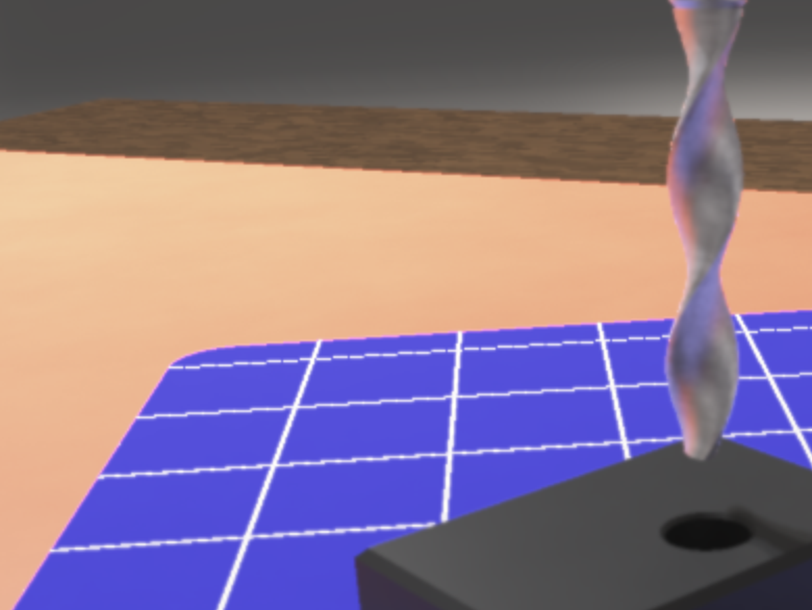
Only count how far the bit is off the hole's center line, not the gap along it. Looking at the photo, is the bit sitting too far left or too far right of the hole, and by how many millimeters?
Too far left, 0.7 mm

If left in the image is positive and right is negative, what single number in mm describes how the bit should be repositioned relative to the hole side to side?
-0.7 mm

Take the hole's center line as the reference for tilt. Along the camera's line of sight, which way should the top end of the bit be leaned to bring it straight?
Toward the camera

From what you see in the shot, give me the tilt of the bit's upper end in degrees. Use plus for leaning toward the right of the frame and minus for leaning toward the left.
2°

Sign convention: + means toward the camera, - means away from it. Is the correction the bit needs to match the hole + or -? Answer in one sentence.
The correction is +.

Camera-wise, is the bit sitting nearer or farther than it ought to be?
farther

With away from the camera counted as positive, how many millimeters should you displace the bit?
-9.8 mm
